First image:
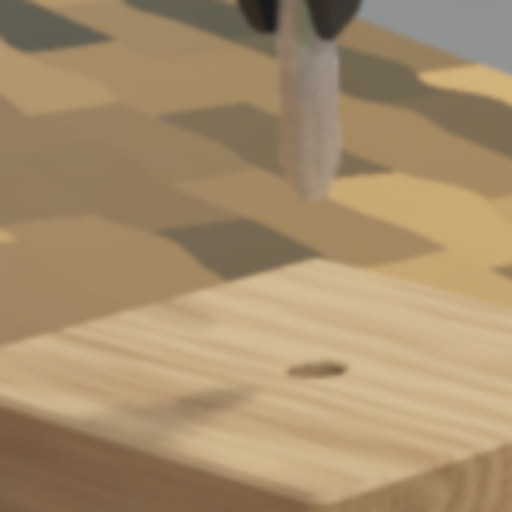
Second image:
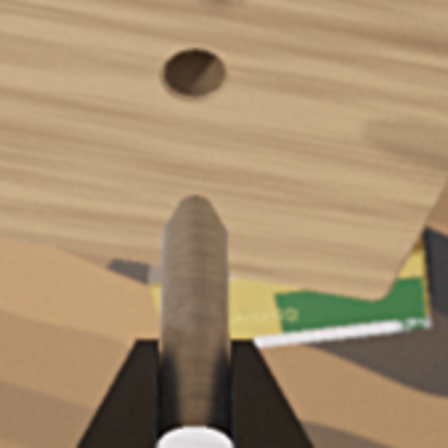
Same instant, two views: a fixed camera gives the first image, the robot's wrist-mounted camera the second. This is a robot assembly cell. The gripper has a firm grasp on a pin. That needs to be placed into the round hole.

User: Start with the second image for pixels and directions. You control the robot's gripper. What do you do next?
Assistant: It's lined up and straight, so slide it straight in.
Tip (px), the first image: (311, 196)
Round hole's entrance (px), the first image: (315, 368)
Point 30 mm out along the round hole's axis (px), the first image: (309, 152)
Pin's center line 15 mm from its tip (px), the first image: (308, 87)
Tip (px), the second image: (195, 207)
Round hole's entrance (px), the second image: (195, 75)
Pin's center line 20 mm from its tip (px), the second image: (195, 336)
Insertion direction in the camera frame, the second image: [0.01, -0.76, 0.65]
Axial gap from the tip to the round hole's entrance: 24 mm
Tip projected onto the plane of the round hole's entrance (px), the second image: (195, 77)
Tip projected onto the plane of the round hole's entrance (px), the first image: (315, 367)
